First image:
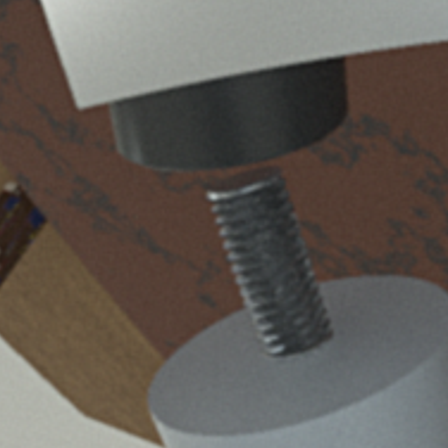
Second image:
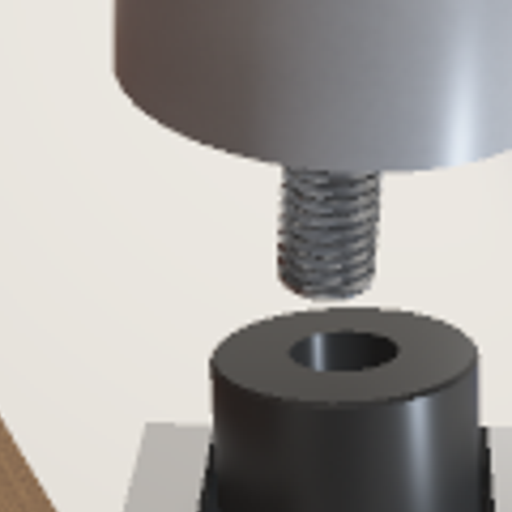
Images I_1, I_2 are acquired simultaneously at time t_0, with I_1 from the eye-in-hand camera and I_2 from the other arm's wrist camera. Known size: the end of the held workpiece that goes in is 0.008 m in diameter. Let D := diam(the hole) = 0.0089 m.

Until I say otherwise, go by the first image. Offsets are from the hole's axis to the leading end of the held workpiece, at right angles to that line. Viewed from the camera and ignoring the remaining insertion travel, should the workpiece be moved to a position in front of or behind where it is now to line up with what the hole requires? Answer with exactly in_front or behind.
in_front

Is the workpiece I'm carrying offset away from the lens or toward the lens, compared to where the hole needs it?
It's offset away from the lens.

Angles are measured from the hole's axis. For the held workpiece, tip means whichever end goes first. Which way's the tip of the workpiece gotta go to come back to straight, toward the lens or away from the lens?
Toward

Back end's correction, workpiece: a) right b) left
b

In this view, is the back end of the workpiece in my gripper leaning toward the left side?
No
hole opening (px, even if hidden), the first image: (232, 124)
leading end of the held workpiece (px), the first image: (243, 178)
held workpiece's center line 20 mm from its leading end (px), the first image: (302, 356)
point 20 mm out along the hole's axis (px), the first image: (261, 304)
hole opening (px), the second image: (343, 351)
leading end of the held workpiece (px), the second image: (325, 276)
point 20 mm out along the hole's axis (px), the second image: (336, 108)
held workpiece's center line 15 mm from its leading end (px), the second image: (337, 107)
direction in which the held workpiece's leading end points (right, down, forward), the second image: [-0.08, 0.94, 0.34]
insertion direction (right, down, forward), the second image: [0.02, 0.99, 0.11]
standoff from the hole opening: 6.2 mm
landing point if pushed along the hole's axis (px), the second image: (327, 349)
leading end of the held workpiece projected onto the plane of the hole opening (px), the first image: (235, 119)

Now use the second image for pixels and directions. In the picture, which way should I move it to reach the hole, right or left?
right

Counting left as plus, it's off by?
1.3 mm
